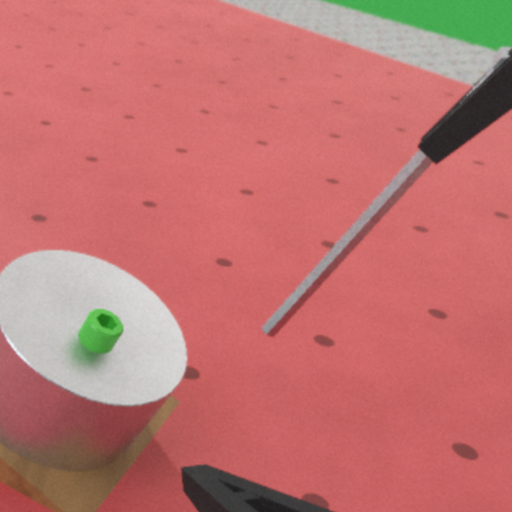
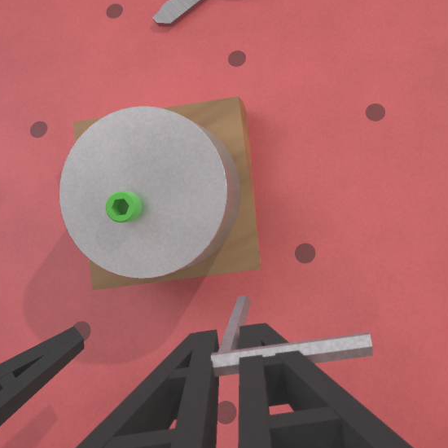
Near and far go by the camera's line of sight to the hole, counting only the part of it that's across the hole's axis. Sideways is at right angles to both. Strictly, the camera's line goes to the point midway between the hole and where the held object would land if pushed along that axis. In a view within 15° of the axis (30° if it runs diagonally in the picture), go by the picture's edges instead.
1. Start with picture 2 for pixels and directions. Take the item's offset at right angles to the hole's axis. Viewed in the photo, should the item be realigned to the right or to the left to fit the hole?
Left

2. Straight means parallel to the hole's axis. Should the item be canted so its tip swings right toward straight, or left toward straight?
Right

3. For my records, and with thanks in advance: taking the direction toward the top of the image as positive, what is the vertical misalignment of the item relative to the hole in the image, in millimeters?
-21.5 mm

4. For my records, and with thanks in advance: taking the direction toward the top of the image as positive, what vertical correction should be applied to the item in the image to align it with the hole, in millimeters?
+21.5 mm
